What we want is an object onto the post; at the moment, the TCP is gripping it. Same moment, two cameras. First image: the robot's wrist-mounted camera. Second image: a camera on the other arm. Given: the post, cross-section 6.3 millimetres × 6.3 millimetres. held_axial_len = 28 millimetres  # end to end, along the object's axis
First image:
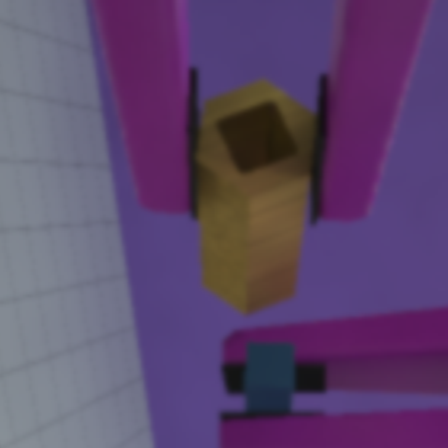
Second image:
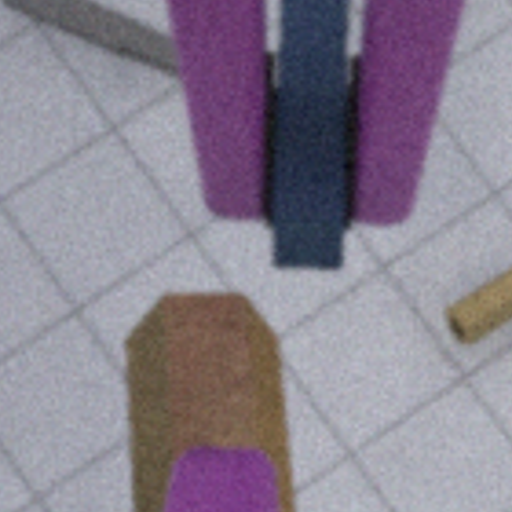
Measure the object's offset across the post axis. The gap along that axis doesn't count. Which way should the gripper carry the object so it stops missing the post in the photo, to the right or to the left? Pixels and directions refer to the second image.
It should carry it to the right.

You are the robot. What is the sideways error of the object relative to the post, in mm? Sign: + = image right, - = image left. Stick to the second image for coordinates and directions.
-8.9 mm

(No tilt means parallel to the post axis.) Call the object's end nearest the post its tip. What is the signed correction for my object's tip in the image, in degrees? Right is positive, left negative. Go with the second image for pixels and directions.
6°

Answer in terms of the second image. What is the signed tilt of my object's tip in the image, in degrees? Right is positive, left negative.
-6°

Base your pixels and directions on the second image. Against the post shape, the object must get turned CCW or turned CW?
CW

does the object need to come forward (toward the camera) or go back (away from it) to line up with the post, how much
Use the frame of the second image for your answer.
forward, 3.3 mm
